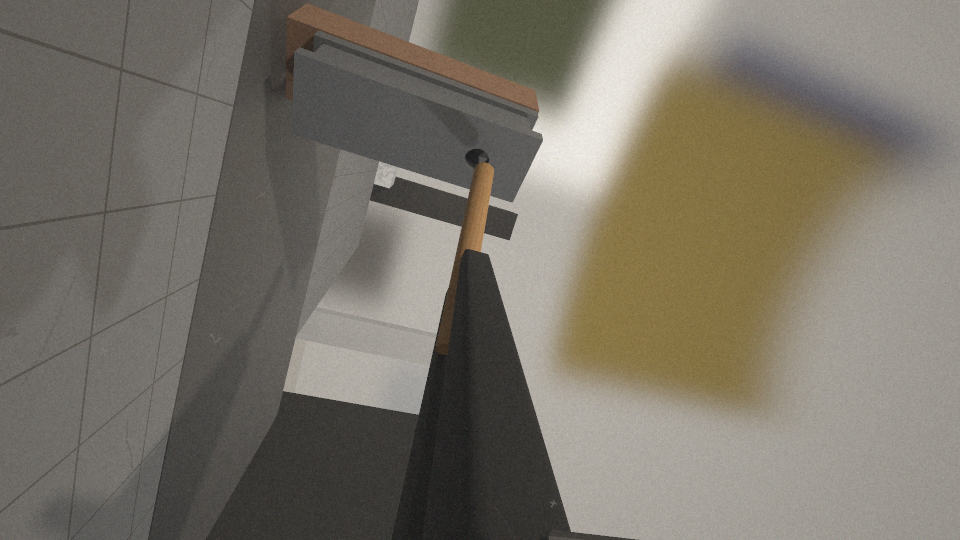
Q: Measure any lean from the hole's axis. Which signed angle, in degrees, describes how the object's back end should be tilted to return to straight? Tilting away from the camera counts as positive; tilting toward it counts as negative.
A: -8°
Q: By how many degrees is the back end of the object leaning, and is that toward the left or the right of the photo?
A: 6°, toward the left.
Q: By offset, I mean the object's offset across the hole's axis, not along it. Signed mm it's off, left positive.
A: -3 mm
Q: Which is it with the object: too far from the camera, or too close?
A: Too close to the camera, 1 mm.
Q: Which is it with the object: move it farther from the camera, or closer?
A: Move it farther from the camera, 1 mm.
